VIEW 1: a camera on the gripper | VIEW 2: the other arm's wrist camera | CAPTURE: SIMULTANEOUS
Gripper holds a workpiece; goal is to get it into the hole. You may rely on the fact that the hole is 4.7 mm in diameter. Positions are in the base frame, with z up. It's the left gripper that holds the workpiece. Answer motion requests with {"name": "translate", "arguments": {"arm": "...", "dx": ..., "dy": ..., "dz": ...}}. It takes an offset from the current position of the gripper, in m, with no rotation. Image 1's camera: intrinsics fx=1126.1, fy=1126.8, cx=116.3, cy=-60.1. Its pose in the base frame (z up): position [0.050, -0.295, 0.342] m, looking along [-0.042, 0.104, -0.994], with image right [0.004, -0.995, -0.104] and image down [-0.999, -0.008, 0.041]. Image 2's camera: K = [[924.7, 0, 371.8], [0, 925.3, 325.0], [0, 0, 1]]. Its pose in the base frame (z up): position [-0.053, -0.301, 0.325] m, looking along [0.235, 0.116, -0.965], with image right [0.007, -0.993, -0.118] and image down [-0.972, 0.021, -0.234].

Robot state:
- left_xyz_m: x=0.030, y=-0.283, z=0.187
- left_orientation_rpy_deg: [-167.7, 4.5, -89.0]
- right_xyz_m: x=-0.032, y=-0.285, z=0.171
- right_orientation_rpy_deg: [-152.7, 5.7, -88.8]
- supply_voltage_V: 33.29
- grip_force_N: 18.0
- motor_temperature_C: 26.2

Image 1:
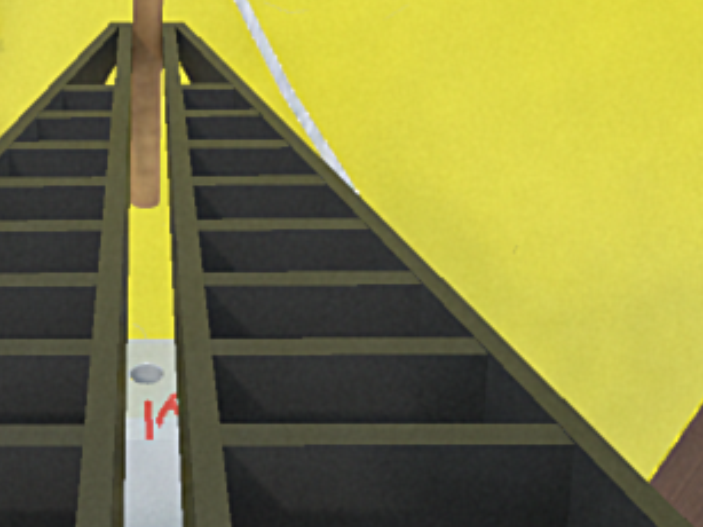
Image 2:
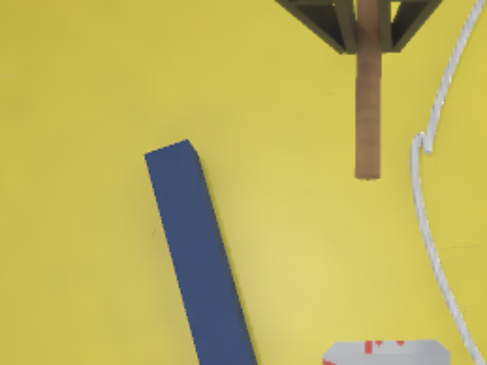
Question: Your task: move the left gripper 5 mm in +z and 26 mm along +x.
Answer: {"name": "translate", "arguments": {"arm": "left", "dx": 0.026, "dy": 0.000, "dz": 0.005}}
